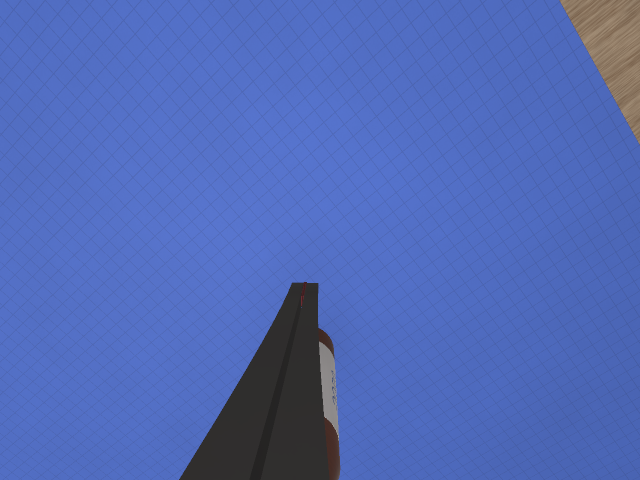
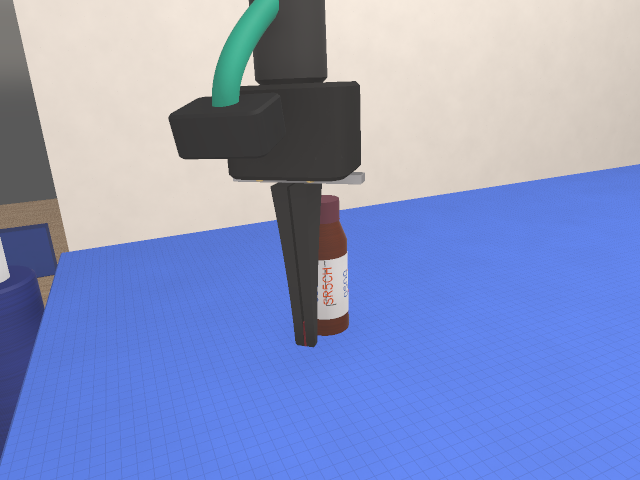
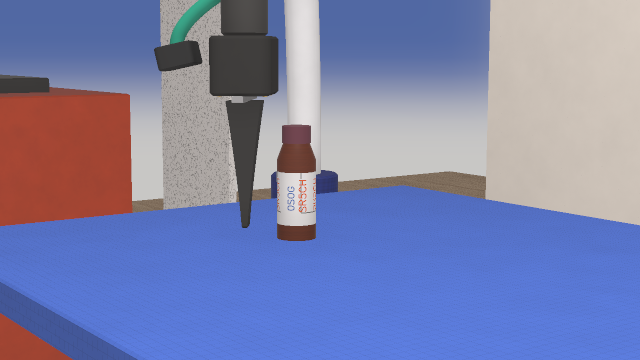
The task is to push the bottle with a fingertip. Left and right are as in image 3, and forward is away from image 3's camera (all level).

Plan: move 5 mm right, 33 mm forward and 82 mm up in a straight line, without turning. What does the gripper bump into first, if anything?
Nothing
